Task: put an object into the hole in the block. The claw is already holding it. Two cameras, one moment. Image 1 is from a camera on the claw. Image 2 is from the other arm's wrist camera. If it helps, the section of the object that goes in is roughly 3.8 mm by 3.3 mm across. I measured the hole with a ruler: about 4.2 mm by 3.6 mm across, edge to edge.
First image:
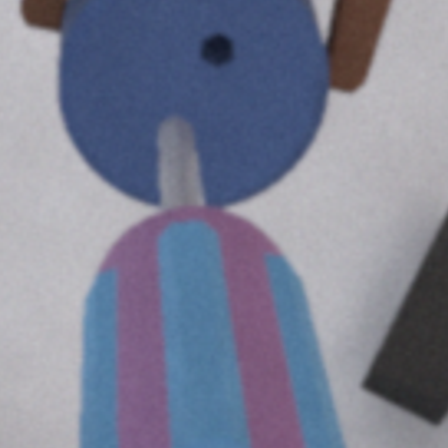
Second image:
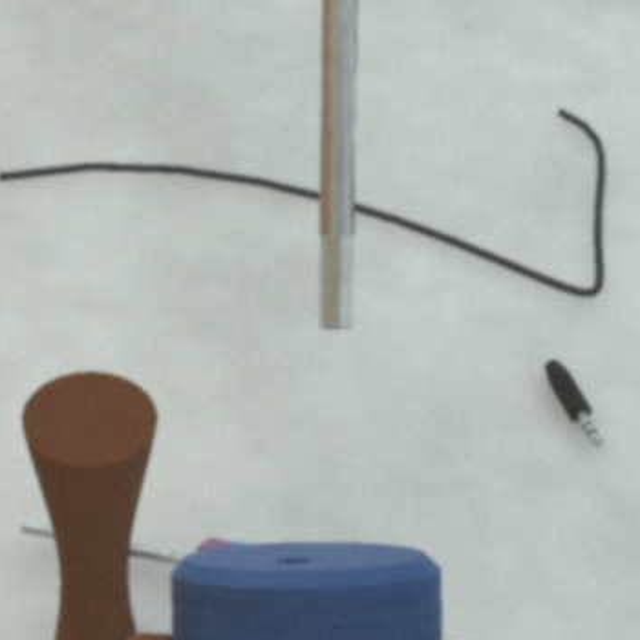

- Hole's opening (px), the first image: (217, 50)
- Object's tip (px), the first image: (175, 133)
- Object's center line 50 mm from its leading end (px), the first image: (191, 287)
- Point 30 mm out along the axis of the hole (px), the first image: (229, 149)
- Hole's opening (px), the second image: (292, 560)
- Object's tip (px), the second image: (335, 328)
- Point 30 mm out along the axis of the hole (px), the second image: (287, 287)
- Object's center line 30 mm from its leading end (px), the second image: (339, 43)
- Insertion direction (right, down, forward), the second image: [0.02, 1.00, 0.07]
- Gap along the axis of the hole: 25.5 mm
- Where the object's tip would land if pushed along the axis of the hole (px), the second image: (339, 558)
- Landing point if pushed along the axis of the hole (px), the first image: (169, 50)
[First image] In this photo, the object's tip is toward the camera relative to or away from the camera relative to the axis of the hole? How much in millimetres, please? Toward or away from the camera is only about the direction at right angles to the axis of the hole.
Toward, 0.6 mm
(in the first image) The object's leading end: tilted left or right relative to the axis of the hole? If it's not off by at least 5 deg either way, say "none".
none
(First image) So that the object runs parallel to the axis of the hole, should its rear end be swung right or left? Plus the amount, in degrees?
Left, 0.9 deg
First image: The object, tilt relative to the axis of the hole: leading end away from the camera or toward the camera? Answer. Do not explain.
Away
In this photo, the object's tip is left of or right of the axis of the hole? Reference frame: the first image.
Left
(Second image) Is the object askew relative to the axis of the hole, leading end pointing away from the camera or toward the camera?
Away
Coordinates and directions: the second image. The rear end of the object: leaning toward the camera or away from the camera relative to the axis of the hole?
Toward
